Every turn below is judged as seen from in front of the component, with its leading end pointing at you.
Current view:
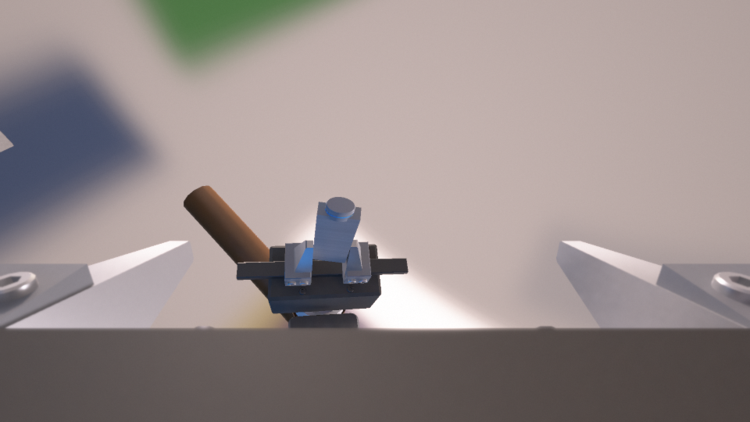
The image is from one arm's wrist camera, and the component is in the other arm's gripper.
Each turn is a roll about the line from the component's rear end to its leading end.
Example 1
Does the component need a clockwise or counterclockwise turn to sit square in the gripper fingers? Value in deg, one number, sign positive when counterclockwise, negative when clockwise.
8
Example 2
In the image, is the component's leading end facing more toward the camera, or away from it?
toward
